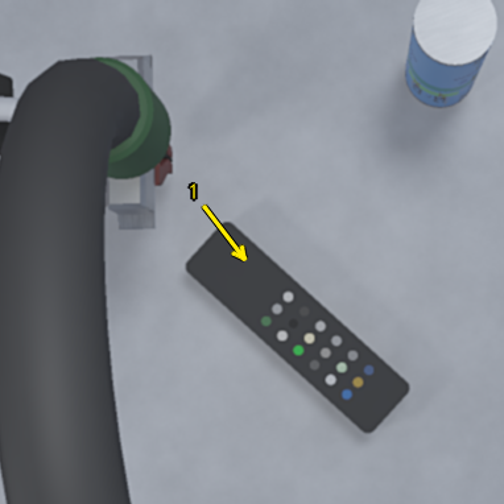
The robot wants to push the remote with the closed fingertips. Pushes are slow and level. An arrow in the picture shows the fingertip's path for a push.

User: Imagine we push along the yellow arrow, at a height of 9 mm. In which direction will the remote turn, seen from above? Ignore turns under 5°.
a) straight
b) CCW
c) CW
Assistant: a
